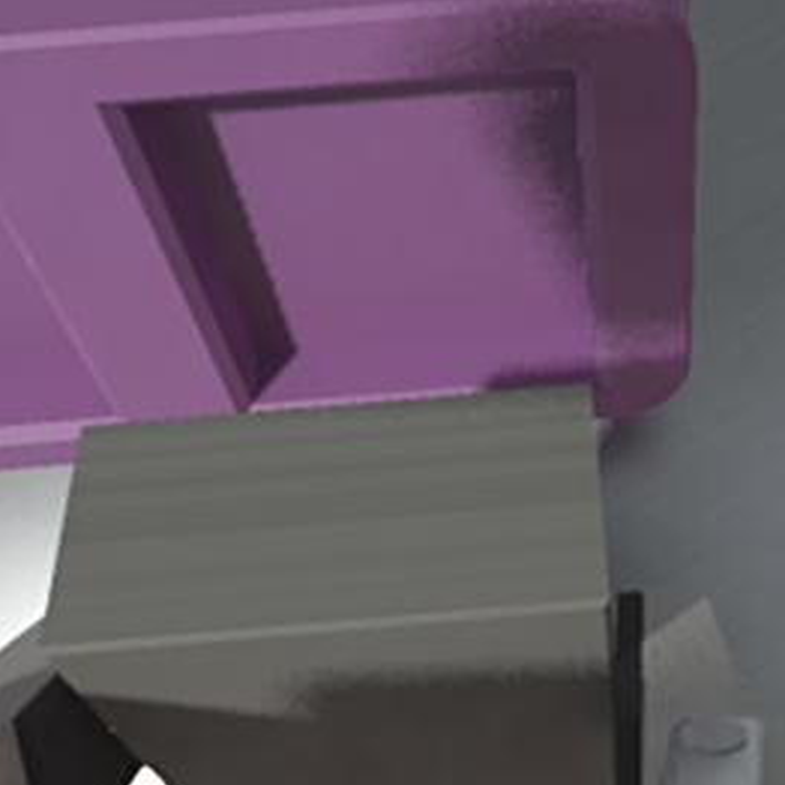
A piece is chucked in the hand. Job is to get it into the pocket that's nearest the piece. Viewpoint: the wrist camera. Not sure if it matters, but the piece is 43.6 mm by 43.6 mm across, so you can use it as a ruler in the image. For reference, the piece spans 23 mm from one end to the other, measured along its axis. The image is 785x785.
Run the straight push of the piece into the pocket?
Yes. It's lined up and straight, so push it straight in.

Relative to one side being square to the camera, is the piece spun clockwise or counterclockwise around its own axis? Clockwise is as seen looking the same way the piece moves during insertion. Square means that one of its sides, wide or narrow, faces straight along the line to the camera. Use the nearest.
counterclockwise
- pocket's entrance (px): (391, 269)
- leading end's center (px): (386, 542)
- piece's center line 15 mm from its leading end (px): (383, 673)
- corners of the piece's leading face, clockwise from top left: (90, 424), (584, 384), (605, 629), (238, 660)
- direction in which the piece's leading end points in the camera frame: [-0.08, -0.84, 0.53]
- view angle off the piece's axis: 55.7°
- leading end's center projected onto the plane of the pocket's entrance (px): (392, 274)
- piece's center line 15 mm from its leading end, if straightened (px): (383, 672)
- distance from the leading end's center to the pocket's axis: 0.7 mm
